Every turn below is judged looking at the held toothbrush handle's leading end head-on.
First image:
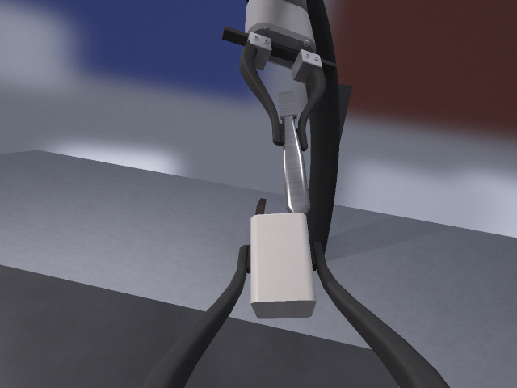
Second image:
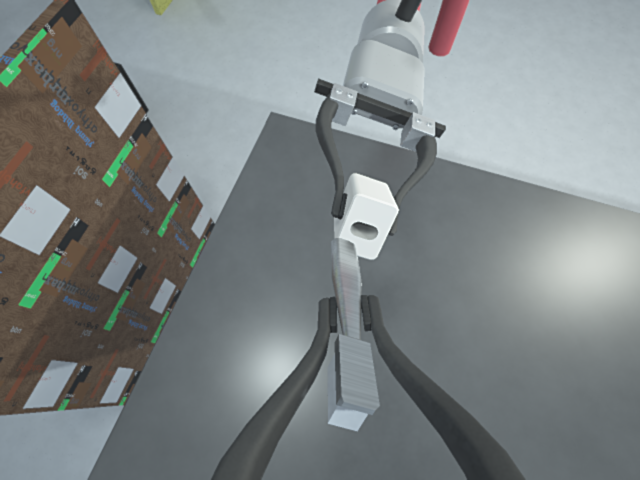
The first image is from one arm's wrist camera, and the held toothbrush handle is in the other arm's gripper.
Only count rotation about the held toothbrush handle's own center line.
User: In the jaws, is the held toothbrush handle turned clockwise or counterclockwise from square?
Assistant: Counterclockwise
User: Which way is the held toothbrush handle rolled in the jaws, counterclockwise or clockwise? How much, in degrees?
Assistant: 25 degrees counterclockwise
